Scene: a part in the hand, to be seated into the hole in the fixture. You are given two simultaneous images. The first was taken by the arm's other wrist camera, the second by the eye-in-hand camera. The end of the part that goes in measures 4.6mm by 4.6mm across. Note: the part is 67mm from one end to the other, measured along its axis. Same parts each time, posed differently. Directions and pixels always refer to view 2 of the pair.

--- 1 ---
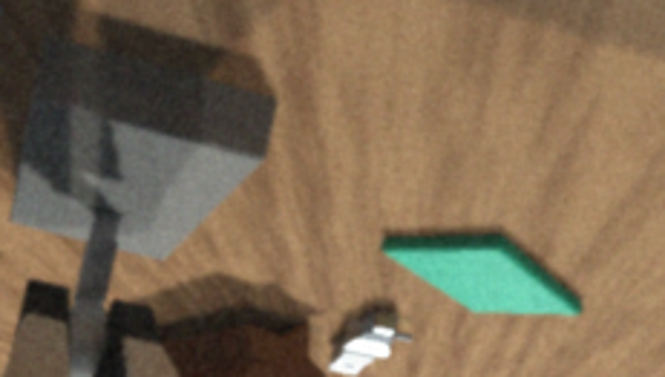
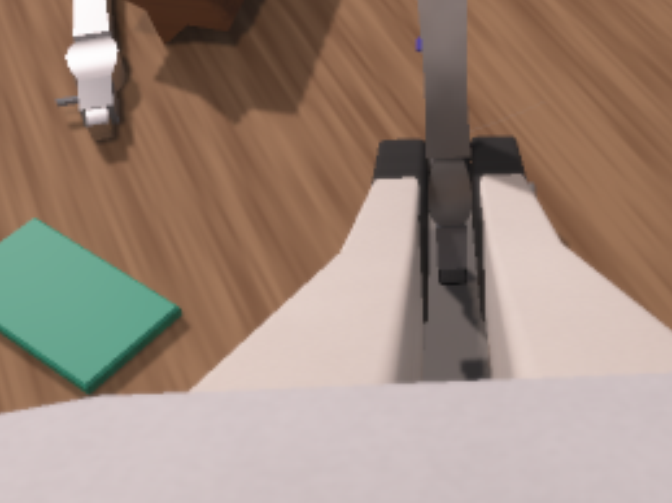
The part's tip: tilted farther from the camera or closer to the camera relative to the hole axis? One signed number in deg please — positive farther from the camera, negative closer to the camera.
0
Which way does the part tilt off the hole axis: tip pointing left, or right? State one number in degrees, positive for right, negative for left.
0
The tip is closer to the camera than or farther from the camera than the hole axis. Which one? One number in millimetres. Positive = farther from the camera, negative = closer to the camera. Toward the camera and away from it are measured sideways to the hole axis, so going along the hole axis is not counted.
0.0
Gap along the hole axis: 0.2 mm

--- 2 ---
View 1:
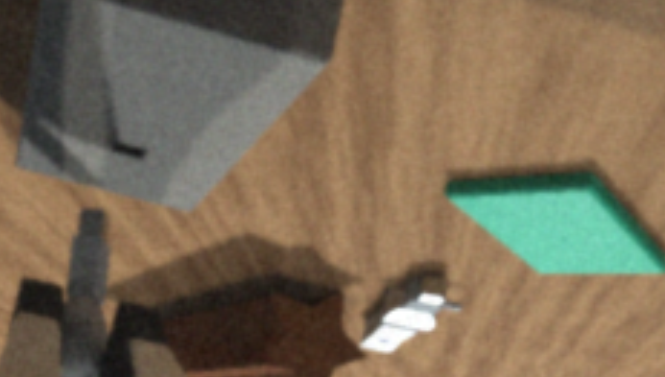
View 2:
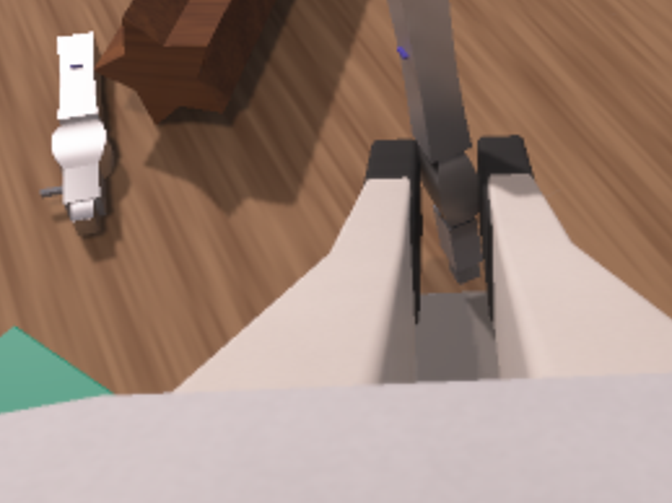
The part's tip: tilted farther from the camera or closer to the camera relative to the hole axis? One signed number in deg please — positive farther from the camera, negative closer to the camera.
0
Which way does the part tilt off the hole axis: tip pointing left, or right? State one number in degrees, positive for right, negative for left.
6
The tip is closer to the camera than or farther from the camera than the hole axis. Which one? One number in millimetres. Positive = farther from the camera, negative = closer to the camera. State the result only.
26.5
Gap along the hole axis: 4.0 mm

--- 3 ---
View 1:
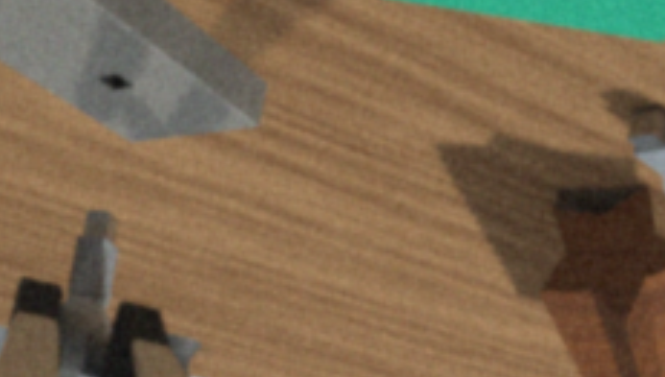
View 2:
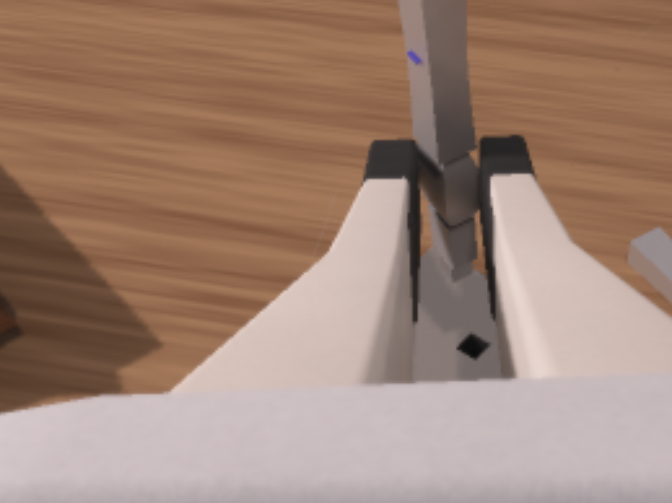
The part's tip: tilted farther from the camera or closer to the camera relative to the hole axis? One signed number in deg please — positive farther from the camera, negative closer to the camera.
1
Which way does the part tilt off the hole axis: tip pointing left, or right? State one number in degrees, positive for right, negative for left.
2
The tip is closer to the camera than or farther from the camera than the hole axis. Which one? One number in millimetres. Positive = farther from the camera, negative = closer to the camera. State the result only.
-1.3
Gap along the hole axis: 26.0 mm

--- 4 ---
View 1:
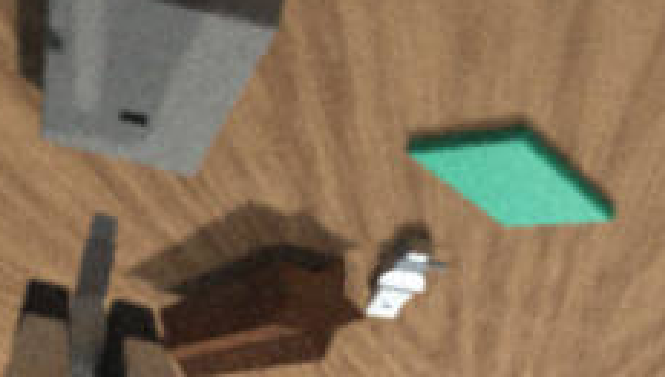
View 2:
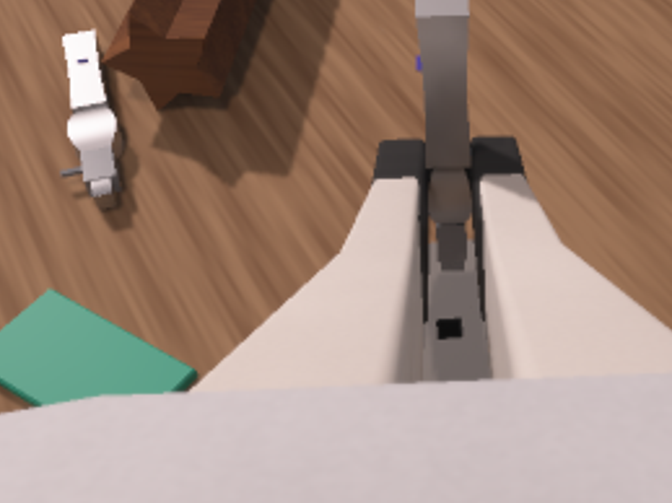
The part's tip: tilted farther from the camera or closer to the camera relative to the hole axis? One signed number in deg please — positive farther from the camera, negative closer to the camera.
8
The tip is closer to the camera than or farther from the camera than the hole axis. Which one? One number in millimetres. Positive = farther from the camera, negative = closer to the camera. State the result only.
0.4
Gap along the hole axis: 20.3 mm

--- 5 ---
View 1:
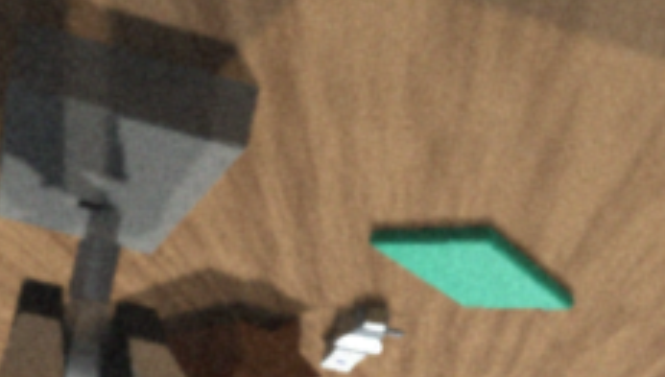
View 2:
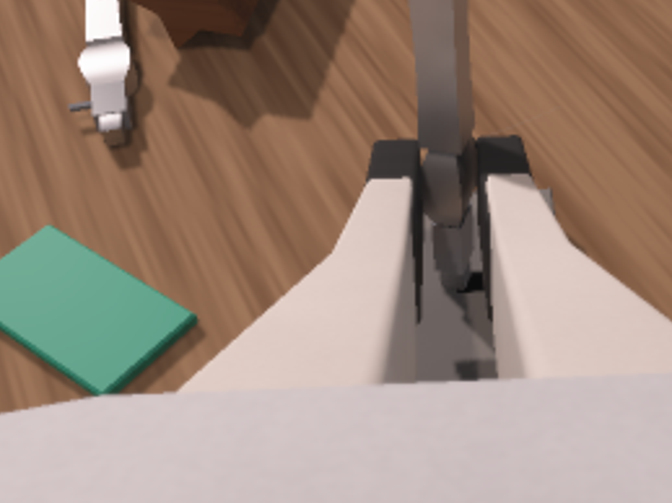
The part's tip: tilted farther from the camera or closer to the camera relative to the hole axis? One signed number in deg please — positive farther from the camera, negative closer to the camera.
-5
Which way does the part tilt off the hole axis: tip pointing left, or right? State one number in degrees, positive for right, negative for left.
1
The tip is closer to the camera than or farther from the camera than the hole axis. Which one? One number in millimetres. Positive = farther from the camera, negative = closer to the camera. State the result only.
0.0
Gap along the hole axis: 0.4 mm

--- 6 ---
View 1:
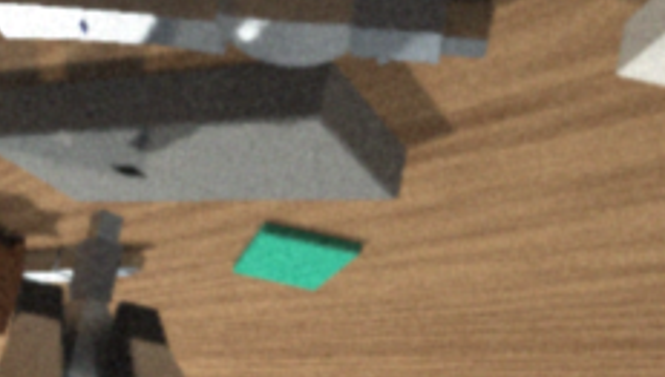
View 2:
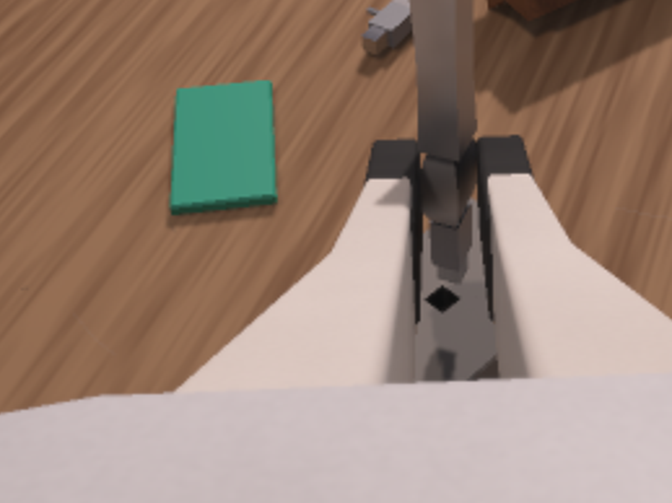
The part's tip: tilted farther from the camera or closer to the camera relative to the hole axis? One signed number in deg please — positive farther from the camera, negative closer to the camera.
0
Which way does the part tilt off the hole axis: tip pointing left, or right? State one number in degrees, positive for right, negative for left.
0
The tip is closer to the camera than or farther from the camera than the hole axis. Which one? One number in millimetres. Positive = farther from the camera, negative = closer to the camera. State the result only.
-2.0
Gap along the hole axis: 9.7 mm
